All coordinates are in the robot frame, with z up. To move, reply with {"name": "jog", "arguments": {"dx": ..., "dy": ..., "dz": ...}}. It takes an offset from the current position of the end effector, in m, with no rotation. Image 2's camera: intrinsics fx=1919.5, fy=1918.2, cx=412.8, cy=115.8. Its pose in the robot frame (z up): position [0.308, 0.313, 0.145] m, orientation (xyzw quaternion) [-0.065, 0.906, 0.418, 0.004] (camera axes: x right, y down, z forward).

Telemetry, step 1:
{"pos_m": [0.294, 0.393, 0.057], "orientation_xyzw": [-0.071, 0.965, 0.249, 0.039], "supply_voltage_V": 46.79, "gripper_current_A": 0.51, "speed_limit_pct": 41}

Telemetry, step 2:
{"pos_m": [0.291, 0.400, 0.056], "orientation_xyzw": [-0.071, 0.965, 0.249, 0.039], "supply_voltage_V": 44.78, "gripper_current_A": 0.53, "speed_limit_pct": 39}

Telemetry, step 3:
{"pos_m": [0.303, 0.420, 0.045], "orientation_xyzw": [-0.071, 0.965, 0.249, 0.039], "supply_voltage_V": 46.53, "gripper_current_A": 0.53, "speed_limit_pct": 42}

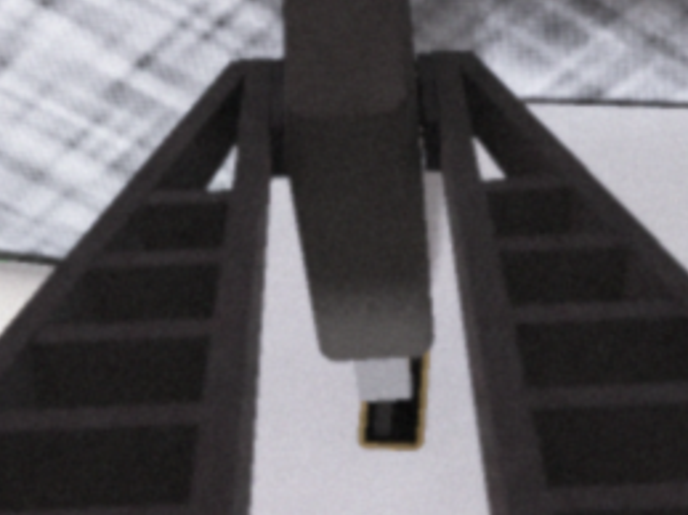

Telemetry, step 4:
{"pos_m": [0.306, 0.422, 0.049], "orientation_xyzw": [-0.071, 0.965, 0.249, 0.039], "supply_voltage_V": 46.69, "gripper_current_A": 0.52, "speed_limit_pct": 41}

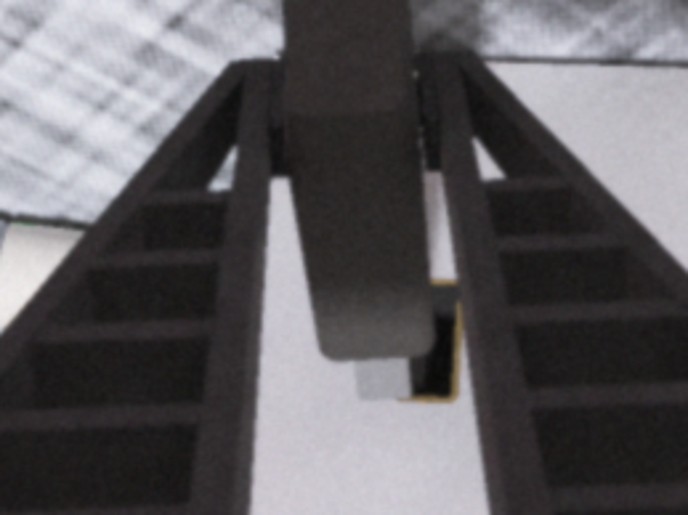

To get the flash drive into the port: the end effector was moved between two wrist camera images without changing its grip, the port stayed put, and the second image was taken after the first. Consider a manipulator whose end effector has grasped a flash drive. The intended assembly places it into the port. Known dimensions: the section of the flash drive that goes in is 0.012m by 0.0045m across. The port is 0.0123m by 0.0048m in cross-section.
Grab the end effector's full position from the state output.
[0.306, 0.422, 0.049]
